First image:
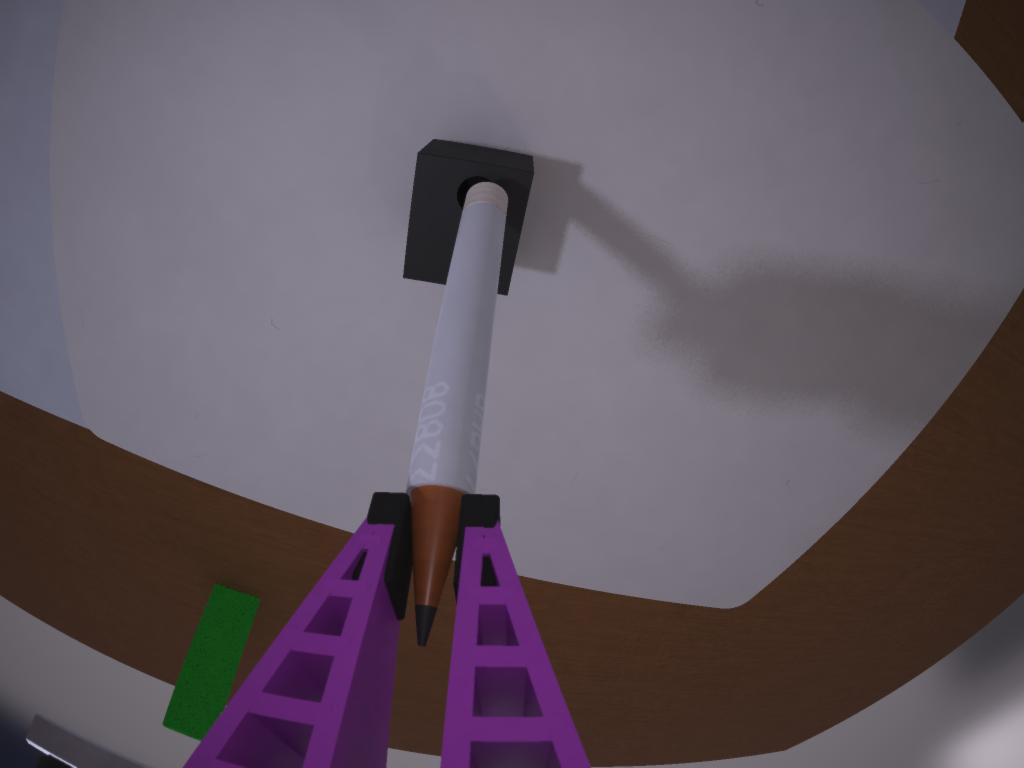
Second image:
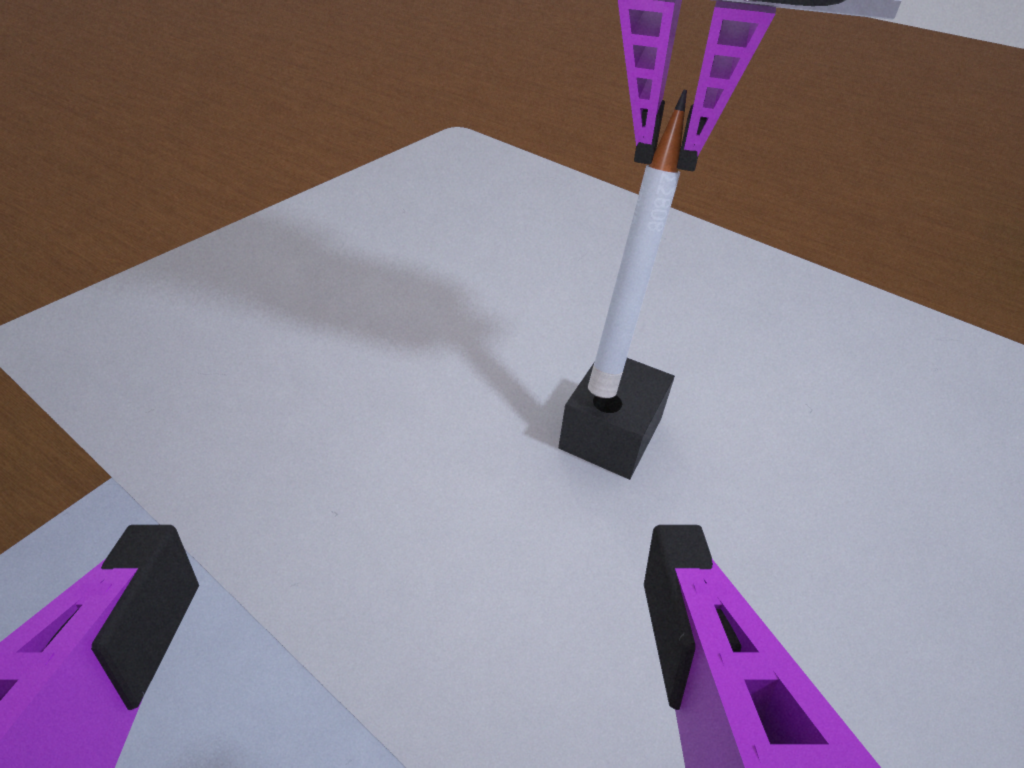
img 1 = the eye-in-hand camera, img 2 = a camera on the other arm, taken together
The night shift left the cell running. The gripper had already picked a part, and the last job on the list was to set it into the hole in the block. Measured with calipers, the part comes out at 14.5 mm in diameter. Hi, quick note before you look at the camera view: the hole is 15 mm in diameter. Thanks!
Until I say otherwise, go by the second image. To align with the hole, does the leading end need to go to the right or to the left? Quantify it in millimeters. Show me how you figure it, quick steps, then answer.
Leading end at (601, 391), hole at (607, 402)
Gap along the axis ≈ 7.4 mm
Pushed straight in, it lands at (599, 401)
Its miss has a component of 8.0 px to the left
Scale that way ≈ 1.98 px/mm
Offset = 8.0 / 1.98 = 4.0 mm
Answer: 4.0 mm right

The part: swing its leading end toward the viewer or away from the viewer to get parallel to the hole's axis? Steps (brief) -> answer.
Leading end at (601, 391)
50 mm back along its center line: (627, 299)
If it were straight, that would be at (618, 313)
The difference has a component of 19.9 px away from the viewer
At about 1.31 px/mm, that's 19.9 / 1.31 = 15.2 mm
Its back end leans asin(15.2 / 50) = 18° that way, so its leading end points toward the viewer
Answer: away

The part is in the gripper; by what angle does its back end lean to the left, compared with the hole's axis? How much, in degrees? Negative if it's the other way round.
-3
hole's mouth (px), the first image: (477, 196)
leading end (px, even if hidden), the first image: (487, 198)
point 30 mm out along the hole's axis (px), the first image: (469, 220)
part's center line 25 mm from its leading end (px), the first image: (479, 241)
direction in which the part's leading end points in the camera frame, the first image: [0.06, -0.80, 0.59]
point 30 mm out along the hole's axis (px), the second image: (617, 358)
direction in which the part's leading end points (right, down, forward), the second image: [-0.17, 0.87, 0.46]
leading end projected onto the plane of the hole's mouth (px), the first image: (488, 192)

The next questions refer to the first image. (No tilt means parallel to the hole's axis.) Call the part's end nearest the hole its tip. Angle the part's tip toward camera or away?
away

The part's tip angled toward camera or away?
toward
